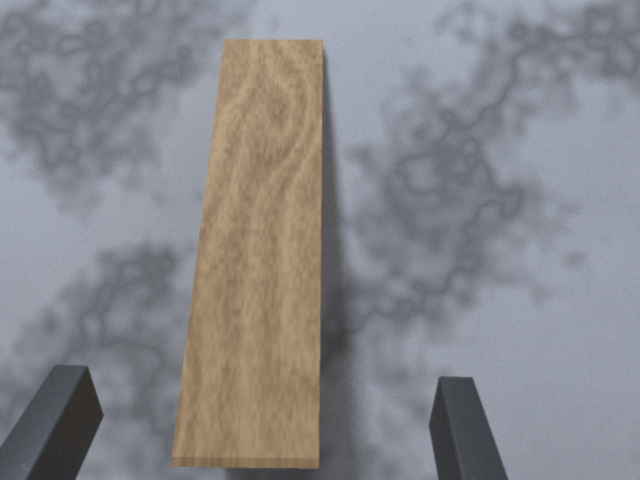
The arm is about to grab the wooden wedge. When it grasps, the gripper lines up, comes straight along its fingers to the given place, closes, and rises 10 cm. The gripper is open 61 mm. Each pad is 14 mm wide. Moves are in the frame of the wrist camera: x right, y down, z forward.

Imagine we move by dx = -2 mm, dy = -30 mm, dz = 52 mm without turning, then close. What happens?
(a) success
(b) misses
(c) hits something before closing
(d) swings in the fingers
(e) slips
a

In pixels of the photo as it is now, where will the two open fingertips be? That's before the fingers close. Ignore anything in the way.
[168, 232] and [384, 238]
